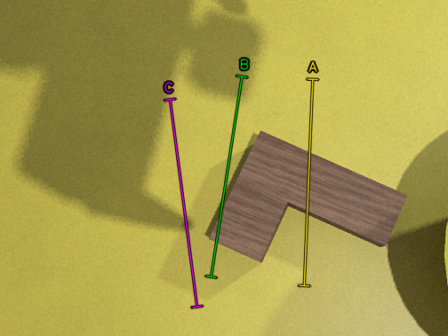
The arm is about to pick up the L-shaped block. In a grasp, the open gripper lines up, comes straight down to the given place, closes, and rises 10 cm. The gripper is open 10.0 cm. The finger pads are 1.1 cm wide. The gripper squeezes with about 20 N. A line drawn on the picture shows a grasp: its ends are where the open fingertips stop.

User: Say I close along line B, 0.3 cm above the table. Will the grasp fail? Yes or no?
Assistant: Yes
